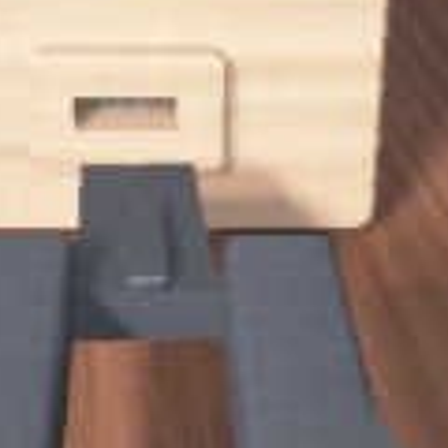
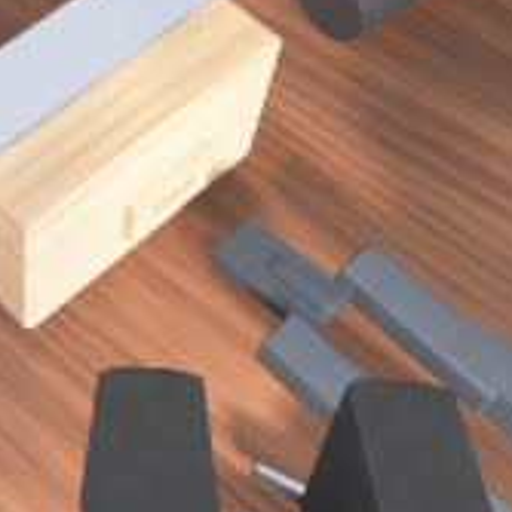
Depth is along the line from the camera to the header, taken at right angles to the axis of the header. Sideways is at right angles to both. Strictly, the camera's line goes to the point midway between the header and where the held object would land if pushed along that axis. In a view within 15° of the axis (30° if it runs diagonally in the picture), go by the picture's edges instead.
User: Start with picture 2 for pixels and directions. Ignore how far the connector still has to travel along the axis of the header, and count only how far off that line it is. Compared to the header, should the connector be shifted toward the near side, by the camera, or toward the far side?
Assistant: Toward the near side, 0.8 mm.
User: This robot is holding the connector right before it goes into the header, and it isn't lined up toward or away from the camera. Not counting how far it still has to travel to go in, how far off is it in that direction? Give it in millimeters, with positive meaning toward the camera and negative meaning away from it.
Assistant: -0.8 mm
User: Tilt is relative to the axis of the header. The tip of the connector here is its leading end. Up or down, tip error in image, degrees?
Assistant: Down 4.3°
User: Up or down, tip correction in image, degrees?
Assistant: Up 4.3°
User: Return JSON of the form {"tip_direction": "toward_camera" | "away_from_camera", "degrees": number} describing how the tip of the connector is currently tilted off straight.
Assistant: {"tip_direction": "away_from_camera", "degrees": 2.8}
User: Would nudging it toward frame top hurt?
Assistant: Yes
